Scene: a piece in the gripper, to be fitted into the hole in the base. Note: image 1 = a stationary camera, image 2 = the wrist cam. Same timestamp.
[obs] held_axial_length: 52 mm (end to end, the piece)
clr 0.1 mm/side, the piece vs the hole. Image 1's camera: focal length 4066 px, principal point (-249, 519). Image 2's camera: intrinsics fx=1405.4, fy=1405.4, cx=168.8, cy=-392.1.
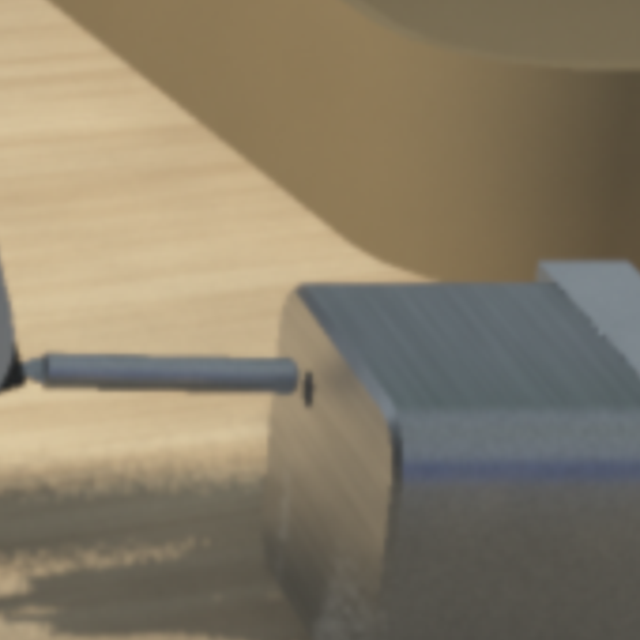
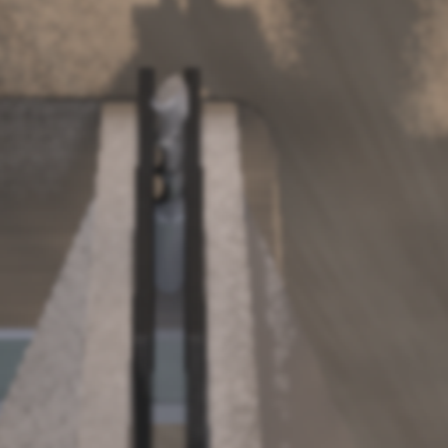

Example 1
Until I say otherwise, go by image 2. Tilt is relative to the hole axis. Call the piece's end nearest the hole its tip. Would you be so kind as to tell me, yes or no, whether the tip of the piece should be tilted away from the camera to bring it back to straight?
No
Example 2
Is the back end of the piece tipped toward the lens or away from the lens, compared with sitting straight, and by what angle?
Toward the lens, 2°
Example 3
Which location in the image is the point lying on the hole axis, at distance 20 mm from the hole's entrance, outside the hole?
(180, 202)
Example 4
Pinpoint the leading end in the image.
(169, 278)
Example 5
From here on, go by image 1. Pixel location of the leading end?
(294, 376)
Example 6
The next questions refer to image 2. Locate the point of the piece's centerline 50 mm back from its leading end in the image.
(169, 97)
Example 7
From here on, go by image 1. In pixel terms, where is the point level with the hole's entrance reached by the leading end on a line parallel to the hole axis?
(312, 376)
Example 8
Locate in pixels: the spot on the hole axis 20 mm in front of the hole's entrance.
(90, 389)
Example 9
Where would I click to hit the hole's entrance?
(308, 389)
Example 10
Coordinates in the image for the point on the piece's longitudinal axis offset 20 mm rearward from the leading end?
(76, 371)
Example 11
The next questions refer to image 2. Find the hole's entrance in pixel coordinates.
(176, 269)
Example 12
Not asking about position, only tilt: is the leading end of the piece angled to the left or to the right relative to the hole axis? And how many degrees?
right, 1°
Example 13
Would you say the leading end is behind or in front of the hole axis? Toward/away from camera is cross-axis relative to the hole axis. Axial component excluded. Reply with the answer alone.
in front
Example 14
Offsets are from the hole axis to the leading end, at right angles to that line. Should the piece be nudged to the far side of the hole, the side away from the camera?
Yes
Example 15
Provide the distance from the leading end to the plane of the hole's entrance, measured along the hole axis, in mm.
2 mm
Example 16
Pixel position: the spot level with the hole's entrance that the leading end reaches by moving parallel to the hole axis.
(168, 283)
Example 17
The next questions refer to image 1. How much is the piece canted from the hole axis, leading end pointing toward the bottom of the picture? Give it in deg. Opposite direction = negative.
1
